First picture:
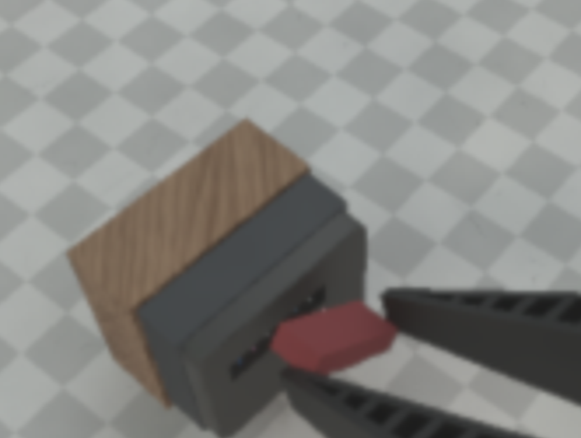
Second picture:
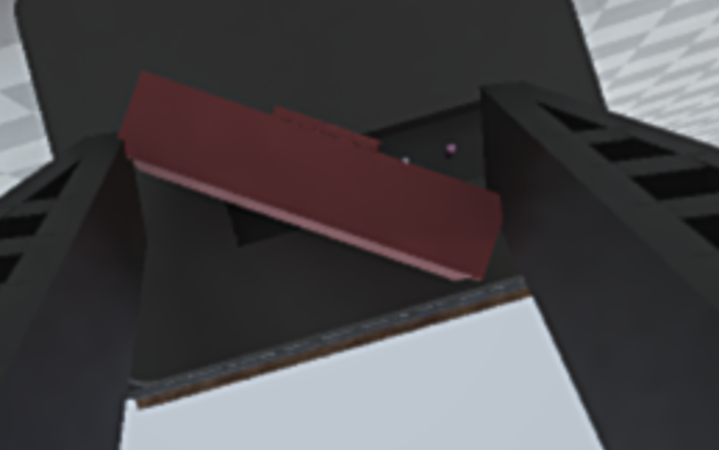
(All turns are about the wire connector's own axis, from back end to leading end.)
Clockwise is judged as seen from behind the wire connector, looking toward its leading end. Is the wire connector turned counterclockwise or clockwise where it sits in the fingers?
clockwise

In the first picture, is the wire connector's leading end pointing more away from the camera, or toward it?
away

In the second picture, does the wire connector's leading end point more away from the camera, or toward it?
away
